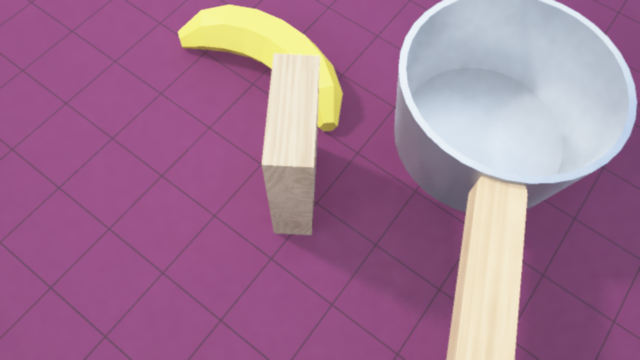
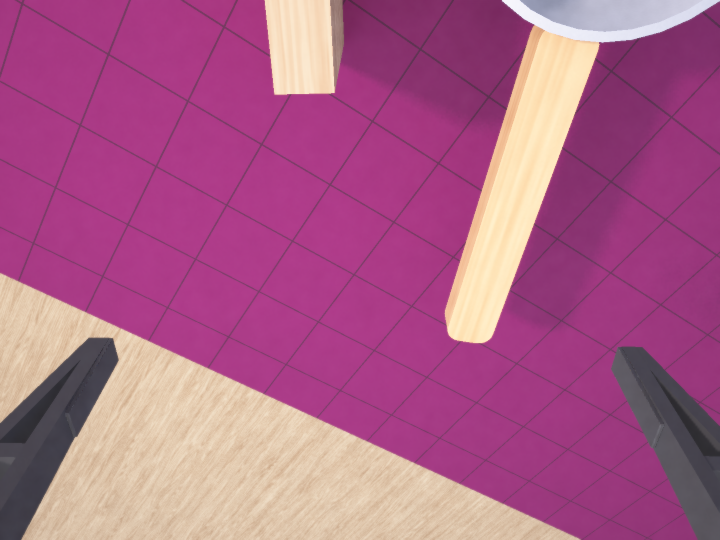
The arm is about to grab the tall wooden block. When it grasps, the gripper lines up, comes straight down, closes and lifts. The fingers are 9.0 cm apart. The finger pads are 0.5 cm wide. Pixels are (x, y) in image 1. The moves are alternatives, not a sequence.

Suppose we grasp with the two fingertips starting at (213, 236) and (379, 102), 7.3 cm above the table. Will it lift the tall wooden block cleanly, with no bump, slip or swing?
No

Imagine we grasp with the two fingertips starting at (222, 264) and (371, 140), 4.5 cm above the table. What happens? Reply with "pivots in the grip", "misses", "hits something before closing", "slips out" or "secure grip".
slips out

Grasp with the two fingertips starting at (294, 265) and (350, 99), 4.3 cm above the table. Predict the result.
It slips out as the fingers close.

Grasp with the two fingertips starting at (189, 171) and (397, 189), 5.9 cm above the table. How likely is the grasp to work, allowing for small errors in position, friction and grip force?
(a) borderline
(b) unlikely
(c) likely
c

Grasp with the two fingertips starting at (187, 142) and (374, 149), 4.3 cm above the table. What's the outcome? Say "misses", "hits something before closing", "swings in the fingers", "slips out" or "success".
success

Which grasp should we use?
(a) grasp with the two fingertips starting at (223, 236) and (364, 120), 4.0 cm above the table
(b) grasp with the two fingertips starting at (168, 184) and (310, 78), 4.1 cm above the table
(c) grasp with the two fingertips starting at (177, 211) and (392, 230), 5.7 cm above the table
(a)

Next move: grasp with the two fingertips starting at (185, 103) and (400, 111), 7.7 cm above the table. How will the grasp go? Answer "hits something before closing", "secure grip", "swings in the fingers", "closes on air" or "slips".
secure grip

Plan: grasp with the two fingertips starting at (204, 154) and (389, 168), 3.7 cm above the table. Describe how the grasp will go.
It's held firmly, and lifts cleanly.

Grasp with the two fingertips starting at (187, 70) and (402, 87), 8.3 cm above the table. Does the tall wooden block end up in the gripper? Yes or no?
No

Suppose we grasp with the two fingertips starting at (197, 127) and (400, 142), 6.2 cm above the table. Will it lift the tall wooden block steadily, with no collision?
Yes.
